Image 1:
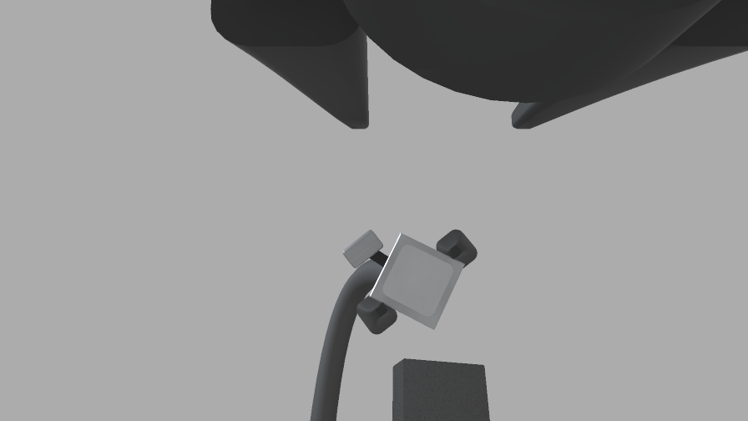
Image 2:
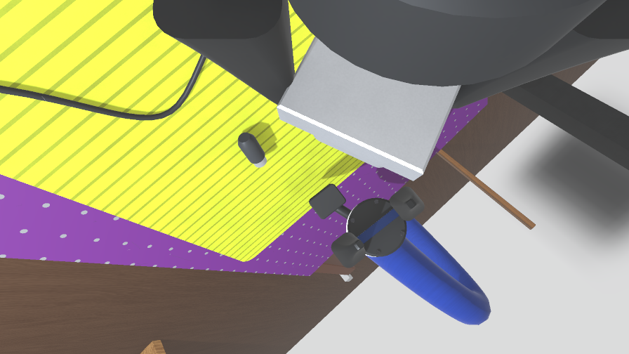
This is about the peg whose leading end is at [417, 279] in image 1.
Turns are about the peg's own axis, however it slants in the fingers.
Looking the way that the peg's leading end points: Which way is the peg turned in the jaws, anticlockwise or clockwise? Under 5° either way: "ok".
clockwise
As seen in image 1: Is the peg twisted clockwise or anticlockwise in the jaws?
anticlockwise
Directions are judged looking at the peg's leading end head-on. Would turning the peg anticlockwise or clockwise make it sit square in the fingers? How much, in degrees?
clockwise, 25.8°
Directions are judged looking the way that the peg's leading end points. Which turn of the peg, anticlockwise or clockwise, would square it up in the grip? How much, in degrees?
anticlockwise, 25.8°
